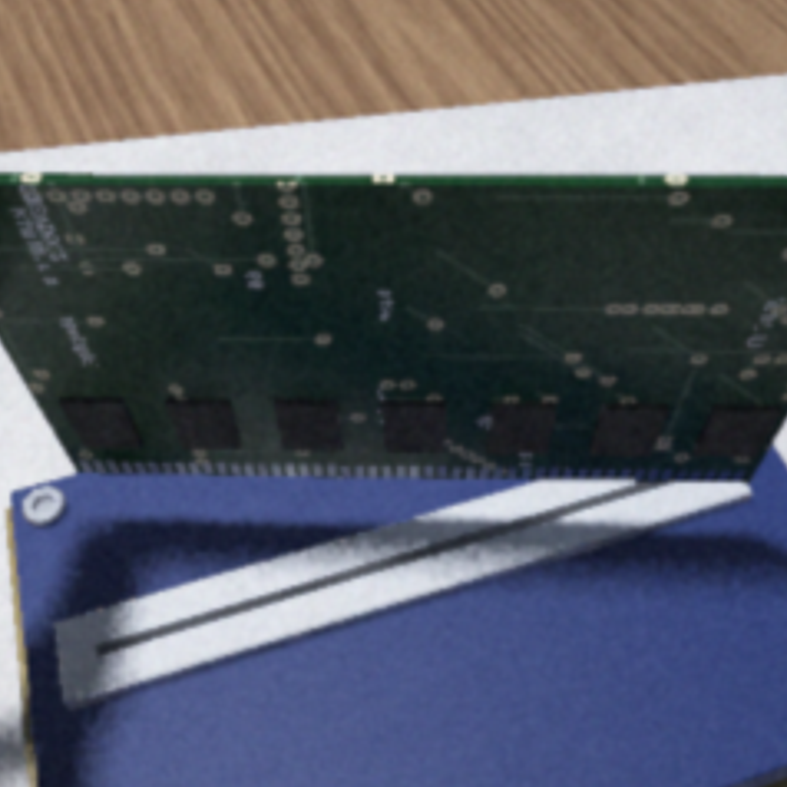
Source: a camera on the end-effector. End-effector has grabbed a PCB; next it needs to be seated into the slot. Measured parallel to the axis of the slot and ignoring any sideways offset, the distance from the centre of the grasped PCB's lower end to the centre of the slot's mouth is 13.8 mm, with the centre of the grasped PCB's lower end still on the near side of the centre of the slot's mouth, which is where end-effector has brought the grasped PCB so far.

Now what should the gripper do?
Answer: Swing the PCB's rear end 2 degrees away from the viewer, pivoting on its leading end. Turn it 19 degrees anticlockwise, as seen from its rear end. Move the PCB 1.8 mm to the right and 6.2 mm toward the viewer. Then push it straight in.
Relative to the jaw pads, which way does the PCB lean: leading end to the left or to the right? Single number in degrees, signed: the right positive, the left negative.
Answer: 1
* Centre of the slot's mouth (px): (417, 554)
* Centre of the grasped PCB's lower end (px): (408, 474)
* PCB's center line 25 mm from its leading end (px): (407, 383)
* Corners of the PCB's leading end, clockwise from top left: (96, 464), (729, 474), (731, 484), (94, 474)
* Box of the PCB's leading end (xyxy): [94, 464, 731, 484]
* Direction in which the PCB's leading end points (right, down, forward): [0.03, 0.59, 0.80]
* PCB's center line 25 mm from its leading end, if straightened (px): (410, 377)
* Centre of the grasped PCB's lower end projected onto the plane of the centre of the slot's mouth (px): (407, 517)
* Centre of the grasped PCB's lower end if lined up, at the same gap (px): (419, 513)
